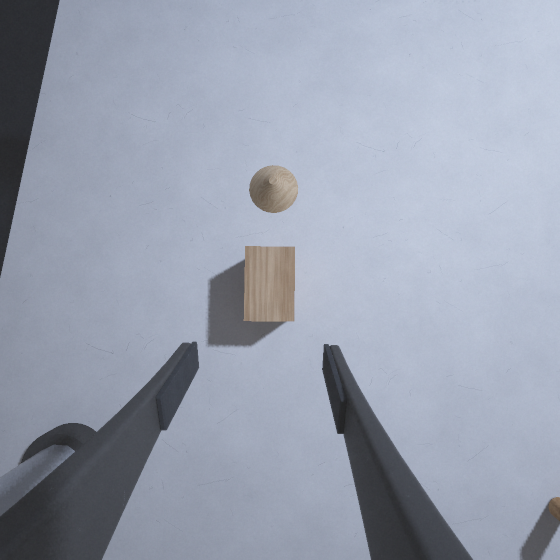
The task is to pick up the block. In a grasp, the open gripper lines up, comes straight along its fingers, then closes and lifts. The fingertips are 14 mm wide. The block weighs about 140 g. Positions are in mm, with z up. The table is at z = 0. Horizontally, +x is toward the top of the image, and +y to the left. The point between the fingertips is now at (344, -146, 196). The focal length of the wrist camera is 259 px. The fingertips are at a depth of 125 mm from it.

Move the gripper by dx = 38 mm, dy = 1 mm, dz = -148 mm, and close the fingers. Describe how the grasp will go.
It's held firmly, and lifts cleanly.

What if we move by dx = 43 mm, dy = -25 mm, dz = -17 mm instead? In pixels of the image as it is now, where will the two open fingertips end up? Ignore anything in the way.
(255, 268) and (362, 270)

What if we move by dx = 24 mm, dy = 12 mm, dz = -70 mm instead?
(213, 302) and (292, 304)
